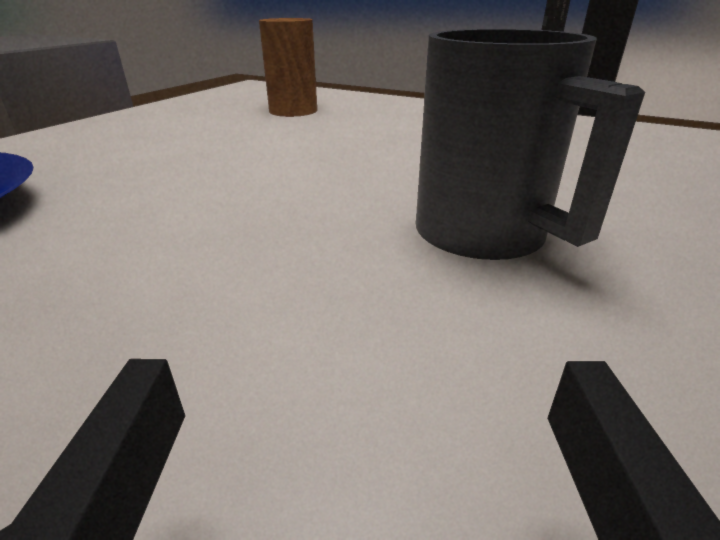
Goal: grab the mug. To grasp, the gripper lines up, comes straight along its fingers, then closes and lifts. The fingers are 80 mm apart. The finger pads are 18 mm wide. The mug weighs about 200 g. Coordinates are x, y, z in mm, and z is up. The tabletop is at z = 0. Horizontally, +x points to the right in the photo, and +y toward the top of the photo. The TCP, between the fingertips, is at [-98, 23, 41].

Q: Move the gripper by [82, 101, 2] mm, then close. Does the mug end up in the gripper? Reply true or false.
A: false

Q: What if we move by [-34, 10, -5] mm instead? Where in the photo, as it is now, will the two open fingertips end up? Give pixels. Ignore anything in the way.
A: [55, 371] and [391, 373]

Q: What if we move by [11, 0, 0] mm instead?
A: [227, 389] and [607, 391]

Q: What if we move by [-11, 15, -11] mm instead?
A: [165, 375] and [480, 377]

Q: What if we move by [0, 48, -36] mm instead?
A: [248, 354] and [479, 355]

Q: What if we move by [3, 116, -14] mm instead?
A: [281, 212] and [459, 212]

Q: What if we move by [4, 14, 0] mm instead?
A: [214, 343] and [551, 345]

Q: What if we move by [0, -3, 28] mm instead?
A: [134, 289] and [600, 290]
